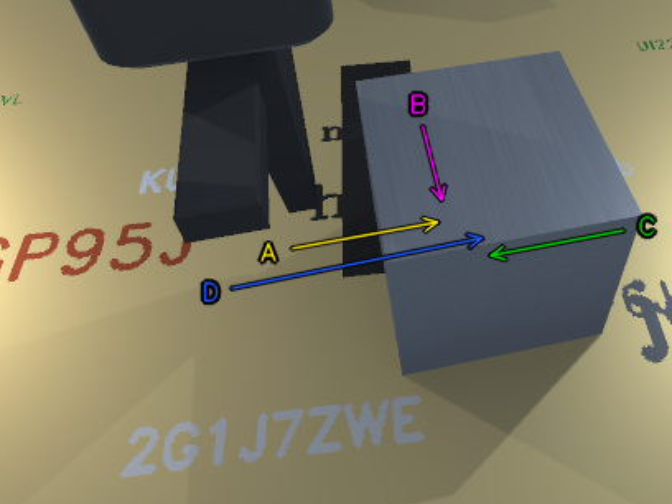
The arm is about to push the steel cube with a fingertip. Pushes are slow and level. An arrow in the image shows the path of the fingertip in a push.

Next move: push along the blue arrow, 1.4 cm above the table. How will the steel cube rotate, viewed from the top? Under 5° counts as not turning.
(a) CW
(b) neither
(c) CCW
b

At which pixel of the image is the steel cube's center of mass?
(481, 210)

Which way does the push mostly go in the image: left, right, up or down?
right

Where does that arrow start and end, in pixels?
From (231, 288) to (481, 238)
